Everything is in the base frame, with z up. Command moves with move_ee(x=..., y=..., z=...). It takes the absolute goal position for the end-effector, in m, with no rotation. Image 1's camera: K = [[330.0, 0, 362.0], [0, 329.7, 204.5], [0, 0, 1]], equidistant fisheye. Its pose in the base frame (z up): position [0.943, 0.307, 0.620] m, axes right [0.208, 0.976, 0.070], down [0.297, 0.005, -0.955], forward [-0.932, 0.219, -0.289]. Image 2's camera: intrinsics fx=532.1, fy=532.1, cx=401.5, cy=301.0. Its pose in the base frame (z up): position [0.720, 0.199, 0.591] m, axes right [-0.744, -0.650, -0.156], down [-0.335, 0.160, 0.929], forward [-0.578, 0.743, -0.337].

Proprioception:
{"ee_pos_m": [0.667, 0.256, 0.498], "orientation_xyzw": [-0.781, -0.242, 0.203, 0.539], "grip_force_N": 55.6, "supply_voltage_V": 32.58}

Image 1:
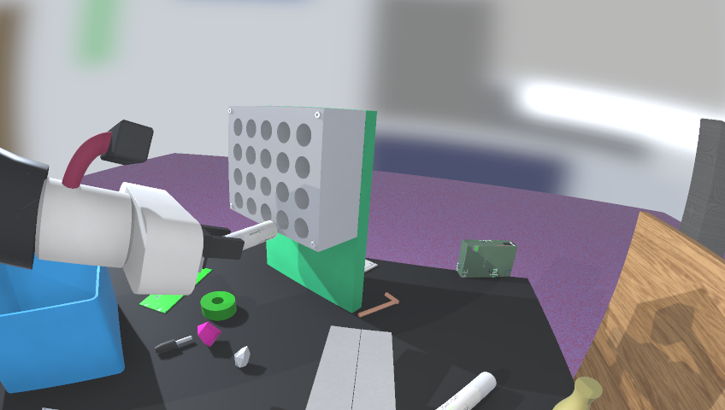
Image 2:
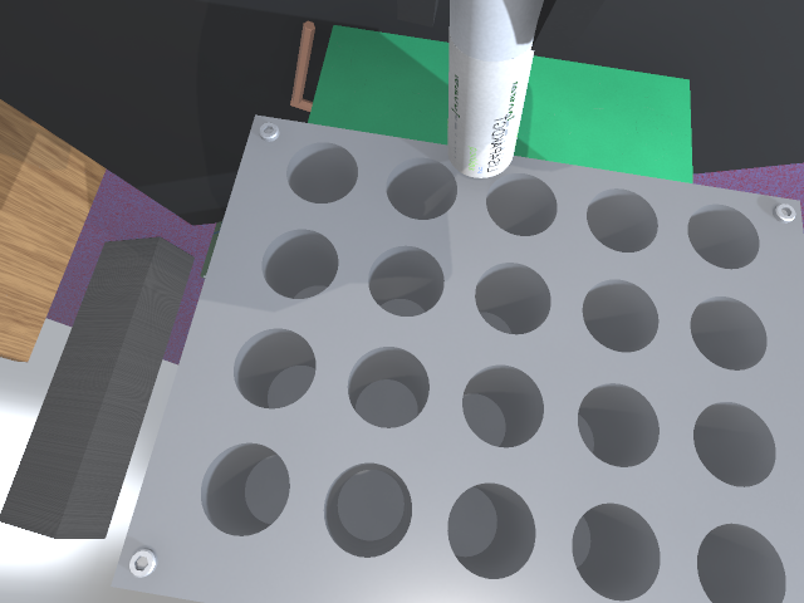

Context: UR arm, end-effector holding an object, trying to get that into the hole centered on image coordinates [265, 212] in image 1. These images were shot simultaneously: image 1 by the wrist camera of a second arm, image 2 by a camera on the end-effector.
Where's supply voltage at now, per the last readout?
32.58 V

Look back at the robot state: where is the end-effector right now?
[0.667, 0.256, 0.498]

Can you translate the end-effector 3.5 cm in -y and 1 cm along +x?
move_ee(x=0.677, y=0.221, z=0.498)
